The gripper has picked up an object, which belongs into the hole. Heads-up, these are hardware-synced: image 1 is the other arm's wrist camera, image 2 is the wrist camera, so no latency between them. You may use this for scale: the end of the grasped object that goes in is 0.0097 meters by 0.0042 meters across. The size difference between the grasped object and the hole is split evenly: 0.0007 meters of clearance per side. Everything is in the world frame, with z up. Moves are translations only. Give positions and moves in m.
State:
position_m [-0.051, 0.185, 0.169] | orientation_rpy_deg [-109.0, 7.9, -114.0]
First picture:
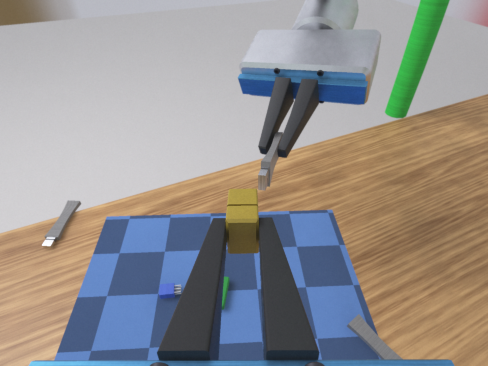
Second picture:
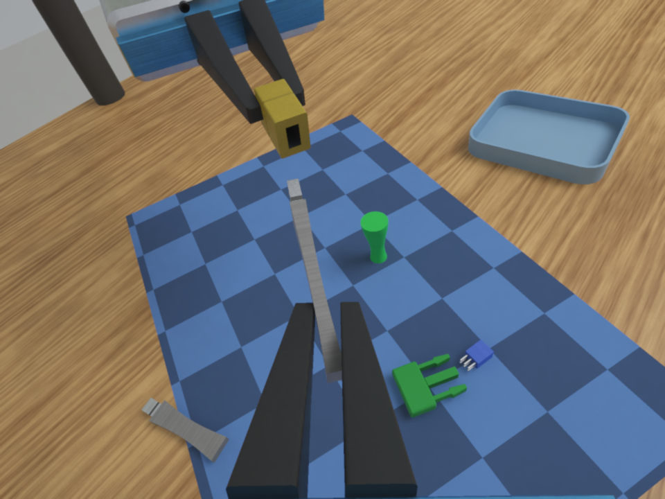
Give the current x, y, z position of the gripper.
[-0.051, 0.185, 0.169]
